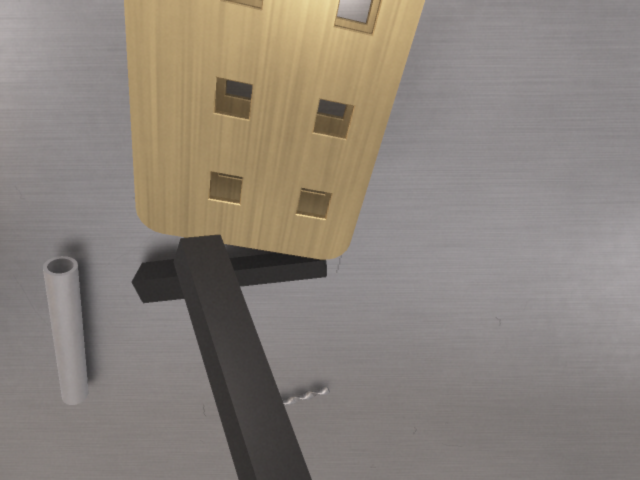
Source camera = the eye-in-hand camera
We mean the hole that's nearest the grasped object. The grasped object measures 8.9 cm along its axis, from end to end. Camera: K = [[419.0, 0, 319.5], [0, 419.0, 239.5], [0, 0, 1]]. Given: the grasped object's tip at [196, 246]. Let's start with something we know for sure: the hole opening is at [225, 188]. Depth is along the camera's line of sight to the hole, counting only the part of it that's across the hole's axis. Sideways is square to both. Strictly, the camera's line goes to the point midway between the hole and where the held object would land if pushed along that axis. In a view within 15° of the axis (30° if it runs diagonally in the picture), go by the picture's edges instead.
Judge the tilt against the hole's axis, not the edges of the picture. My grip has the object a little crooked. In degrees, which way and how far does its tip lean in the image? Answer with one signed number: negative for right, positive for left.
32°
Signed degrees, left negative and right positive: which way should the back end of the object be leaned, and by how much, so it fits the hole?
-32°
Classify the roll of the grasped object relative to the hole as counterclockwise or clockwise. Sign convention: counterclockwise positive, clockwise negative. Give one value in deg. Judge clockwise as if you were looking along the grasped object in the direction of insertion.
-9
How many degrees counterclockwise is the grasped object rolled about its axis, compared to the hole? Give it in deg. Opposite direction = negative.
-9
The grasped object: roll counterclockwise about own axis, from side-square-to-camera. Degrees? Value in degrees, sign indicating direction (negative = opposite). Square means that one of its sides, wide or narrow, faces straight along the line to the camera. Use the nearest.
-21
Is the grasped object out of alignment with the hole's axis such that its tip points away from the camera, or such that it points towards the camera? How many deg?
towards, 12 degrees
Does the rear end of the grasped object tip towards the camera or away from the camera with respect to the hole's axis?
away
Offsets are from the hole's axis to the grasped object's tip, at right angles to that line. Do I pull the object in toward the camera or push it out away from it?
Push it out away from the camera, 6 mm.
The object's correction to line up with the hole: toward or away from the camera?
Away
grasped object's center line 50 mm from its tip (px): [266, 455]
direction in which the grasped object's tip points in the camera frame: [-0.40, -0.80, 0.44]
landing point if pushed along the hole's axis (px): [226, 171]
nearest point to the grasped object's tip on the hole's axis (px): [195, 267]
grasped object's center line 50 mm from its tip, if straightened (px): [116, 445]
